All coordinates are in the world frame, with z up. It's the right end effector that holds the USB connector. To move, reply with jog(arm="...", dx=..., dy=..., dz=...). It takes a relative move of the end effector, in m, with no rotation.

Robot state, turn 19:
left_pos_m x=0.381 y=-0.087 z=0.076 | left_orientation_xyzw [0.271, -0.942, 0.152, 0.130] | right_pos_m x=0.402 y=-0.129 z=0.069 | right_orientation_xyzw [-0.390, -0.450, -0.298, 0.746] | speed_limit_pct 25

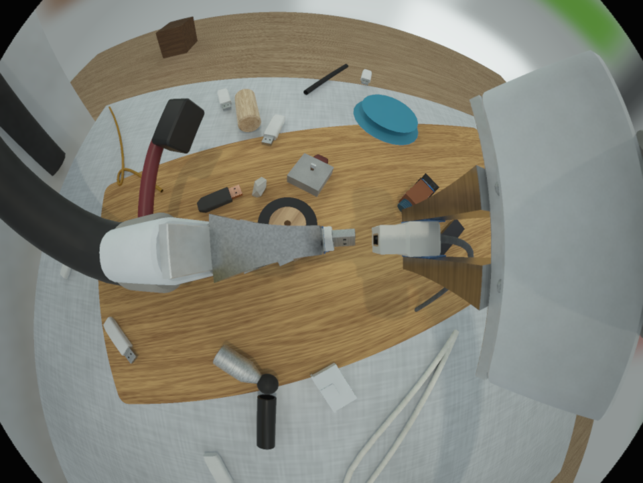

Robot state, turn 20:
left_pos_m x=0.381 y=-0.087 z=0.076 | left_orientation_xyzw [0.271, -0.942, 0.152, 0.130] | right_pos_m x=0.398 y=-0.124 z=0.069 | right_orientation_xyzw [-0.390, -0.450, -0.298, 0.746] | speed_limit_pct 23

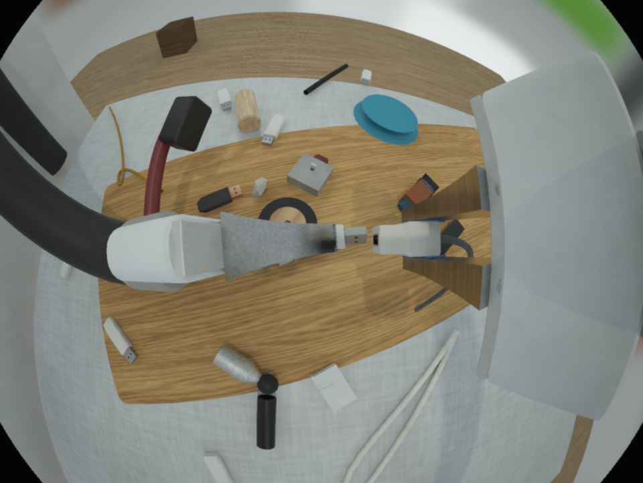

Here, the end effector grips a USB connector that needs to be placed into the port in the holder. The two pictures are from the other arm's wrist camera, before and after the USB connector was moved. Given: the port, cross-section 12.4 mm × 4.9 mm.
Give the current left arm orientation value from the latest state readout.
[0.271, -0.942, 0.152, 0.130]
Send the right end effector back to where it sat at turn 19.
jog(arm="right", dx=0.004, dy=-0.005, dz=0.000)
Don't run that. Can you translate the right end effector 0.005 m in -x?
jog(arm="right", dx=-0.005, dy=0.000, dz=0.000)
